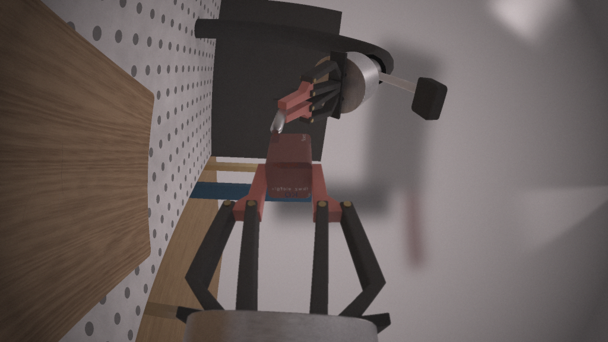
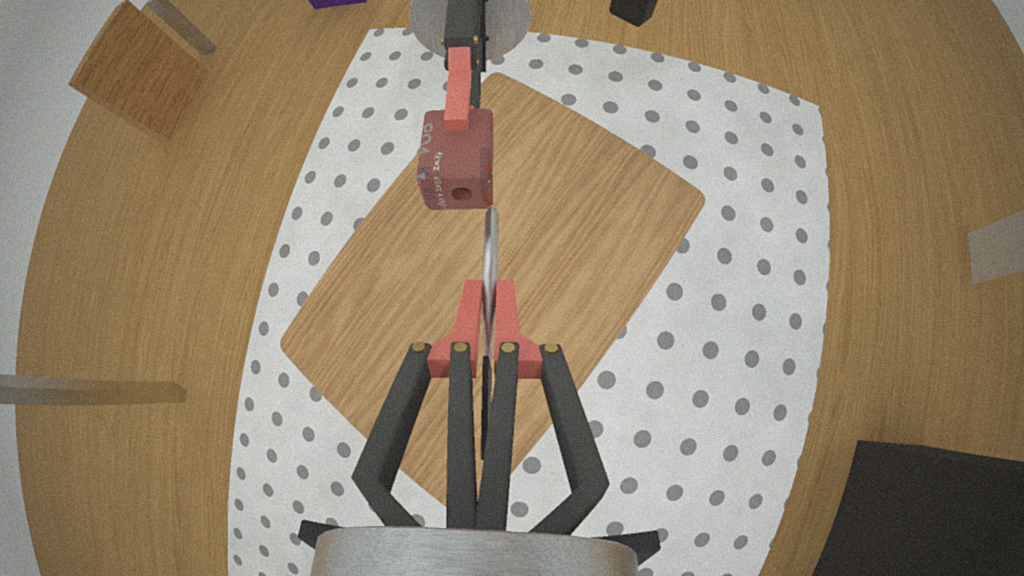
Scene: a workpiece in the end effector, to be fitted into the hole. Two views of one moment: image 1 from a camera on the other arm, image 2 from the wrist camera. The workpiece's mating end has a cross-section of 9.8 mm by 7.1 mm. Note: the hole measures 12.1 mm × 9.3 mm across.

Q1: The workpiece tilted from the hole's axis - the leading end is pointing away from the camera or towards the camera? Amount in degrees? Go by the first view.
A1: 1 degree towards

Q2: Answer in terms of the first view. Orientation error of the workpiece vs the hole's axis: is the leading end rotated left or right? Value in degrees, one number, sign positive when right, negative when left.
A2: -4

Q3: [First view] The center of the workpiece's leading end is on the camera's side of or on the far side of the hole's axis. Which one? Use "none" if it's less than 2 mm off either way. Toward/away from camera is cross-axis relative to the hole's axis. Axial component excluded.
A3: camera's side

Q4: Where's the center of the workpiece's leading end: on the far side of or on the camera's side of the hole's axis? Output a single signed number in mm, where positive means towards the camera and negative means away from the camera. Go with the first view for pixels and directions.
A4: +11.9

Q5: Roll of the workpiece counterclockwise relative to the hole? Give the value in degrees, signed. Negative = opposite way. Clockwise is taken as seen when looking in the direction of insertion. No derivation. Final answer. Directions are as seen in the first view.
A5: +2
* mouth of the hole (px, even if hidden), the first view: (291, 147)
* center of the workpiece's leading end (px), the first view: (275, 132)
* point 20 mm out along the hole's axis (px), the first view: (292, 135)
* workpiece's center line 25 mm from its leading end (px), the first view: (279, 118)
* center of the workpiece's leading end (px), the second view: (492, 210)
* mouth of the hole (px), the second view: (461, 194)
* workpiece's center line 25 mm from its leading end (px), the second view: (490, 256)
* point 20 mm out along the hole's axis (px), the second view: (460, 233)
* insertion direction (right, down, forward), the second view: [-0.02, -0.95, 0.30]
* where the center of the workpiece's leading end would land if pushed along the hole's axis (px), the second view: (492, 207)
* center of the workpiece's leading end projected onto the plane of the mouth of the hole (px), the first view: (275, 132)
